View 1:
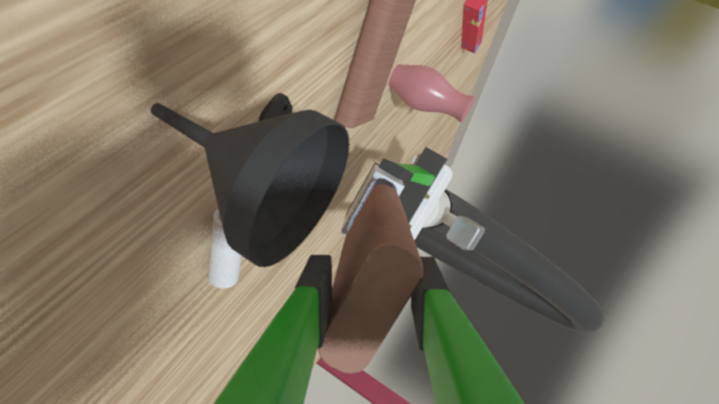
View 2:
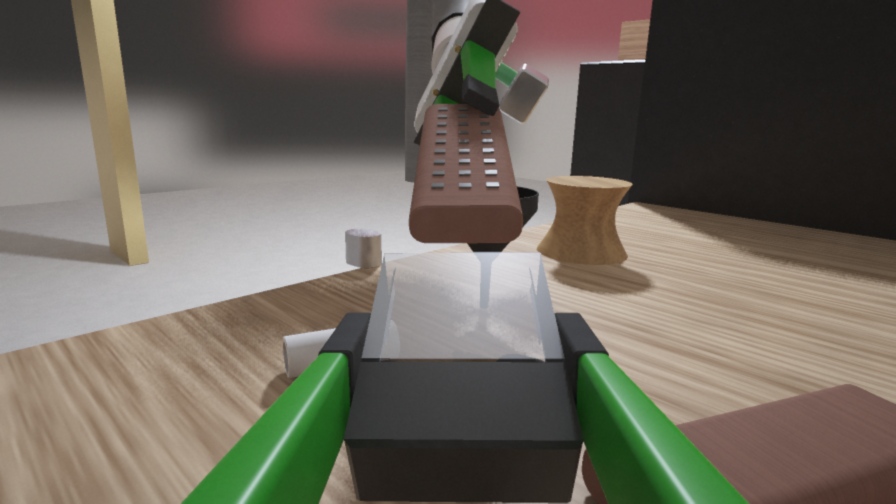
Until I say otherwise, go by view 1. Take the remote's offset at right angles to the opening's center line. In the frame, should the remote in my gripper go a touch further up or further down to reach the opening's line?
down
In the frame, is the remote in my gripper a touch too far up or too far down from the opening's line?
up
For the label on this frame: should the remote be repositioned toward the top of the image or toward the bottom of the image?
Bottom
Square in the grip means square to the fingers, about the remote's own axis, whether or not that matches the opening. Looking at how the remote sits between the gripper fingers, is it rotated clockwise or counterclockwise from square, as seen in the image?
Clockwise
